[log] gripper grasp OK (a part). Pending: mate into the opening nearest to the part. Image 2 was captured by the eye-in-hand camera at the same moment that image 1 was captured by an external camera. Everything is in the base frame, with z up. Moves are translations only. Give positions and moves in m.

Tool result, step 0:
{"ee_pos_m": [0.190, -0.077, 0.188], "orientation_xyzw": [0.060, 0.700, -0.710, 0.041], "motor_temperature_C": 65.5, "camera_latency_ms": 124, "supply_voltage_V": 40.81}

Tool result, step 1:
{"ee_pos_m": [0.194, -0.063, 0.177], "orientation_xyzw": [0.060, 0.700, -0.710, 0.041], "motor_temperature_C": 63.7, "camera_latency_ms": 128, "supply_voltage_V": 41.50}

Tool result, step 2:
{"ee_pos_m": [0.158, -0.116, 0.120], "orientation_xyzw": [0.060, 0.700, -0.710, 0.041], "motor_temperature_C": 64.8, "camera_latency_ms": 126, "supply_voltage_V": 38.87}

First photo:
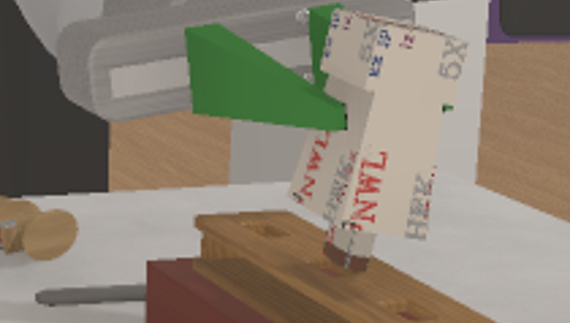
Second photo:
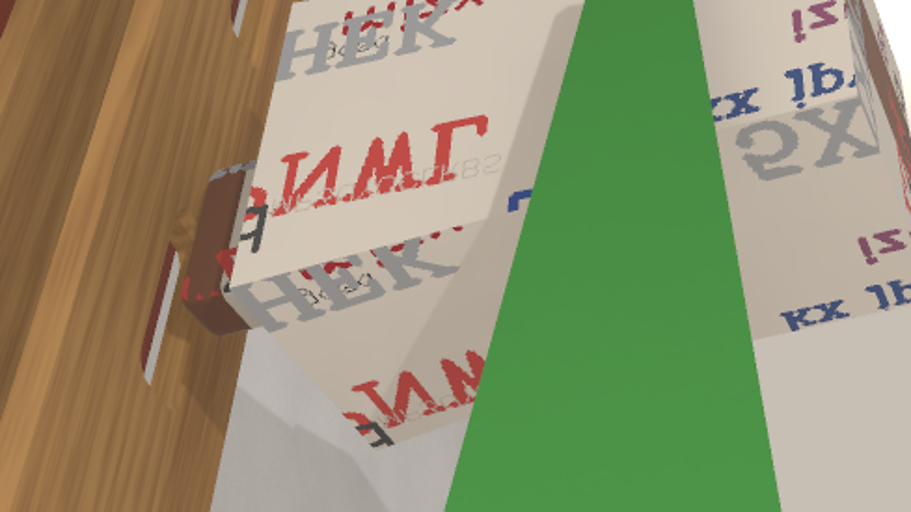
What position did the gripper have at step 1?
[0.194, -0.063, 0.177]

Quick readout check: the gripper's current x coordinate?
0.158

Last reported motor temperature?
64.8 C
